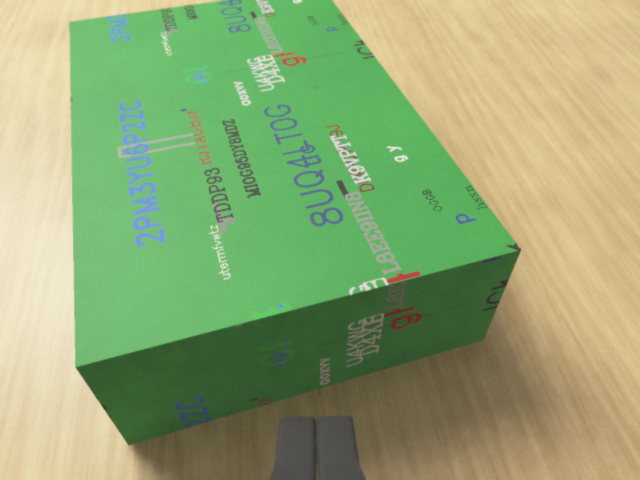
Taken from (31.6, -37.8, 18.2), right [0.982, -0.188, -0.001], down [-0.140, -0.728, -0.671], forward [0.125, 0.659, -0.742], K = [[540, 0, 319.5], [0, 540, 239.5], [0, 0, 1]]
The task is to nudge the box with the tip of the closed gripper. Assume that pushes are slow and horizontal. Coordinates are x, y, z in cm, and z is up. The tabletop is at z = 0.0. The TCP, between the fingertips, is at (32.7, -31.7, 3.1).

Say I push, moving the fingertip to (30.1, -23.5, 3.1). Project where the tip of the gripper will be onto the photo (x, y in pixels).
(210, 237)

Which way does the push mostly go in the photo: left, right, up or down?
up

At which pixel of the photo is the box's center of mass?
(249, 159)

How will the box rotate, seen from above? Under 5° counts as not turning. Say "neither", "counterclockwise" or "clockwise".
clockwise

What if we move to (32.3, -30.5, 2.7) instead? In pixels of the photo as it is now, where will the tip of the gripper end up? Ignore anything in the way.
(297, 402)

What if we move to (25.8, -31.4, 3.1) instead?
(66, 467)
